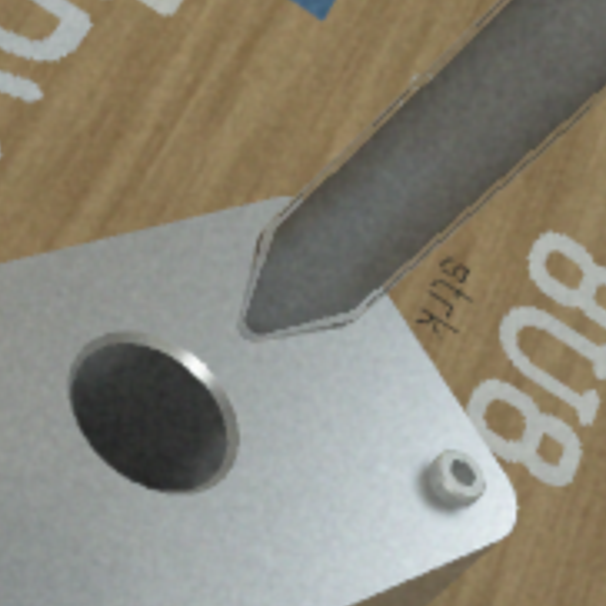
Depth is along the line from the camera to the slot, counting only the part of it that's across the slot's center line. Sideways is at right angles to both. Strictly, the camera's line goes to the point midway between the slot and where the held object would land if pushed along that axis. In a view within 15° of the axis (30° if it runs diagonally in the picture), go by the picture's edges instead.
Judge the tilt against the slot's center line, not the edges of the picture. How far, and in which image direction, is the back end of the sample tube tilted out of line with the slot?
3° to the right

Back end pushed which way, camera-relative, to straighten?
Away from the camera.

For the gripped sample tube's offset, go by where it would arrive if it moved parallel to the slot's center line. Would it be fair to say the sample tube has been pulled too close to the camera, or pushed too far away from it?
pulled

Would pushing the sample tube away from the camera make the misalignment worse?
No
